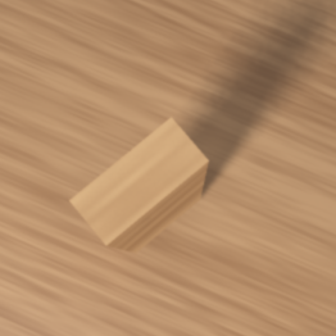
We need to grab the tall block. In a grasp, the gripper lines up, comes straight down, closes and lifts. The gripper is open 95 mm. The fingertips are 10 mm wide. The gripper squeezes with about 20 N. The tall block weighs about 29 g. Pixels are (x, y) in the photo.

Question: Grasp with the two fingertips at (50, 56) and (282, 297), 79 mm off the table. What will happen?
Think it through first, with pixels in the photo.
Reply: Way in: clear.
The fingers overlap it by 5 mm from their tips.
Width at the pads: 15 mm
Once gripped, the pads press on it head-on.
Weight: about 29 g
Center of mass: (149, 199), 7 mm horizontally from the middle of where it's gripped
The pads can hold that.
Answer: It's held firmly, and lifts cleanly.
